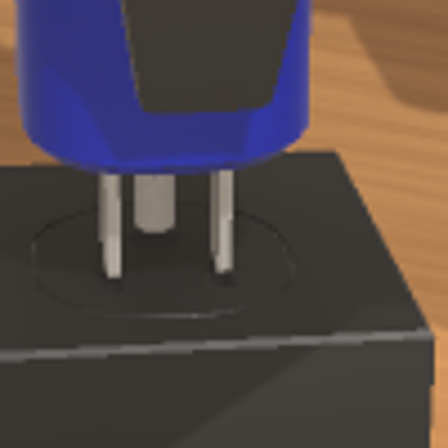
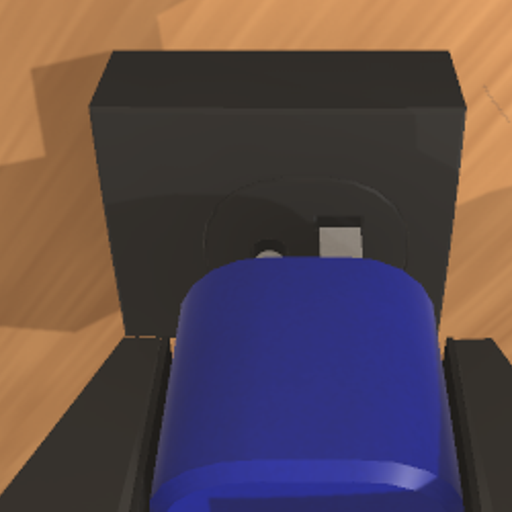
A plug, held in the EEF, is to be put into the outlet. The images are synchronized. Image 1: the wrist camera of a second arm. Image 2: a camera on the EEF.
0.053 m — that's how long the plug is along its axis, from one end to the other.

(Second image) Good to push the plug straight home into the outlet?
Yes. It's lined up and straight, so guide it straight in.
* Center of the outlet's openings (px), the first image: [160, 257]
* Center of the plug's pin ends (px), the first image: [160, 246]
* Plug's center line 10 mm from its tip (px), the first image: [160, 167]
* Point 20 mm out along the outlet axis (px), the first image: [160, 98]
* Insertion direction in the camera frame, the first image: [0.04, 0.91, 0.41]
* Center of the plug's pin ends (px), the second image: [306, 260]
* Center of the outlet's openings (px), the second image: [306, 254]
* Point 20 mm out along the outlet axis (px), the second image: [305, 343]
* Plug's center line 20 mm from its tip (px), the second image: [306, 350]
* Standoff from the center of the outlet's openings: 1.5 mm
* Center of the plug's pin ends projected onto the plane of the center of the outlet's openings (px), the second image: [306, 254]
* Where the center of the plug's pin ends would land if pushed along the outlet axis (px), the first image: [160, 258]
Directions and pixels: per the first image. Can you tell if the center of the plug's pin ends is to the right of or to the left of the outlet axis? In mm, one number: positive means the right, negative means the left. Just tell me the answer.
0.0
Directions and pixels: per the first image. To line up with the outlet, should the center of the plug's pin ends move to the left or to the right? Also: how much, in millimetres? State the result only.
0.0 mm
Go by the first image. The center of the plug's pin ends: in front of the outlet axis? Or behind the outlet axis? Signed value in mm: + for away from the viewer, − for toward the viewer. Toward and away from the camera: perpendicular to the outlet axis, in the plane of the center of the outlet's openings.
-0.1
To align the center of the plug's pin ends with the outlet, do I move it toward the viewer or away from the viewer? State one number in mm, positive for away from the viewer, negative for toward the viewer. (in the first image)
0.1
